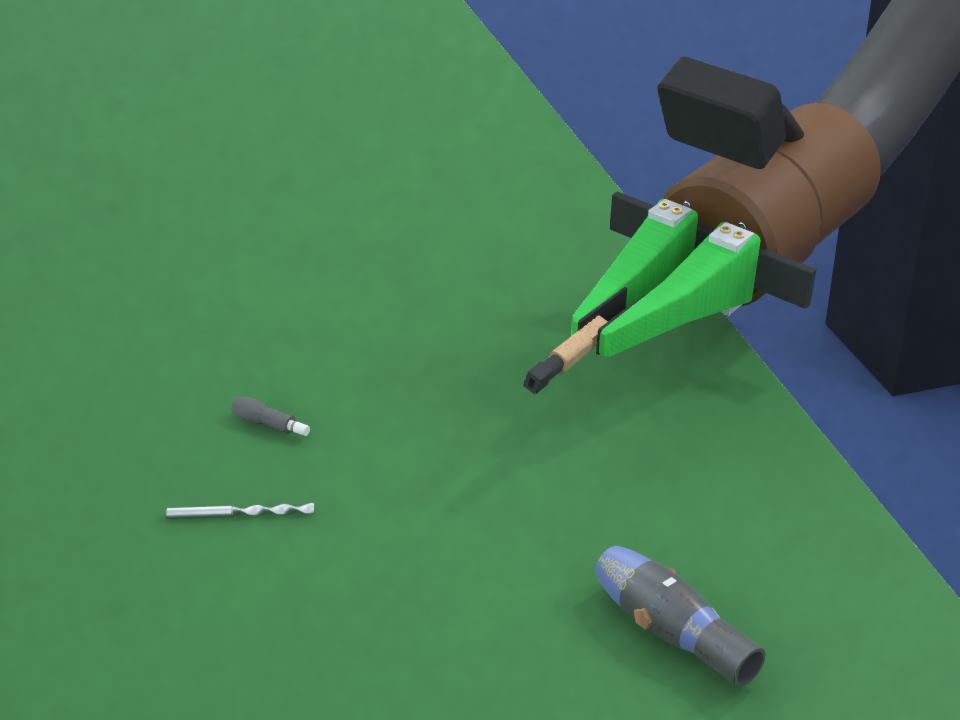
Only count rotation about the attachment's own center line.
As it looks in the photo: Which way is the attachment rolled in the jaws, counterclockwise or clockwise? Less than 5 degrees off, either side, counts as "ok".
Clockwise
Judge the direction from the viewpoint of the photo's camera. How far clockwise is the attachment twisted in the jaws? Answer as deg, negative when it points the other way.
15
